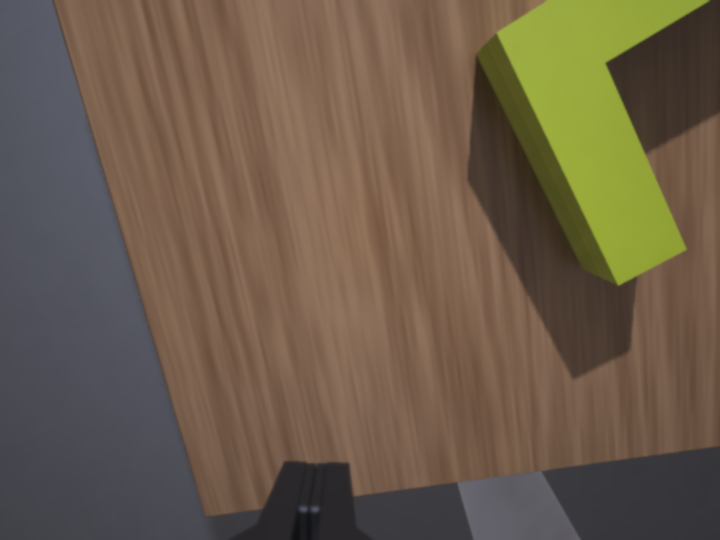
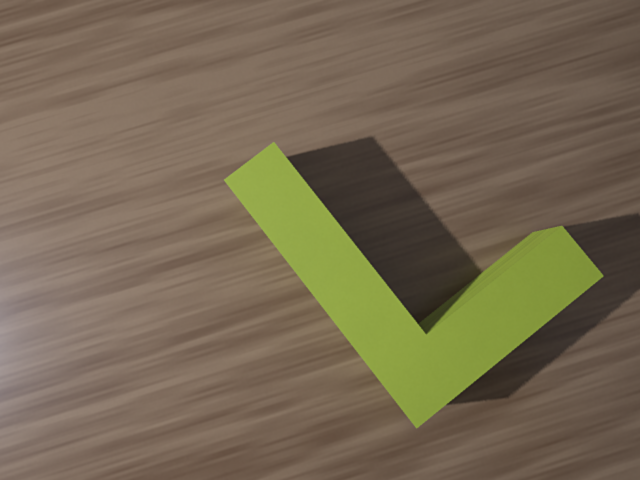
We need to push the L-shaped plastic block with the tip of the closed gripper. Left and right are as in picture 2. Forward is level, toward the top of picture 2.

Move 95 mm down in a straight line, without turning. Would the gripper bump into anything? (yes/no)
no
